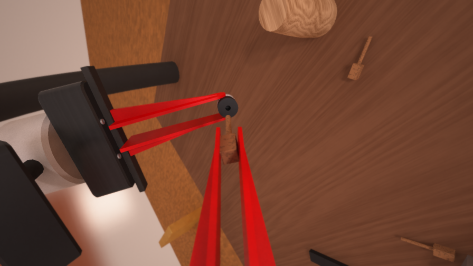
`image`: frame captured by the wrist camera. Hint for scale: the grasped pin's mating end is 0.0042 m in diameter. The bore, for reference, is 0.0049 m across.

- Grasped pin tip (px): [228, 117]
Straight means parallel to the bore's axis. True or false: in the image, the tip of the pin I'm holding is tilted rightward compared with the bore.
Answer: True
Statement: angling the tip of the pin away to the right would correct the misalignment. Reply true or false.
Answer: false
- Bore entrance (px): [228, 108]
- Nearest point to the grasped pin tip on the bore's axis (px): [230, 115]
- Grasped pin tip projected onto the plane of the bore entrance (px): [225, 109]
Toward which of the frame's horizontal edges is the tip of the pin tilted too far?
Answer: Toward the top edge
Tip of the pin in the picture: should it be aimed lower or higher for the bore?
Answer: lower
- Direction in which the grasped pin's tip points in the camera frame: [-0.06, -0.54, 0.84]
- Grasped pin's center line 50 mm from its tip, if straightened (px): [235, 140]
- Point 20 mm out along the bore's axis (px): [230, 113]
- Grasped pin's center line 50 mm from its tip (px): [229, 157]
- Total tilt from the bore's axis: 14 deg
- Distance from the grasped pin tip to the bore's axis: 2.6 mm
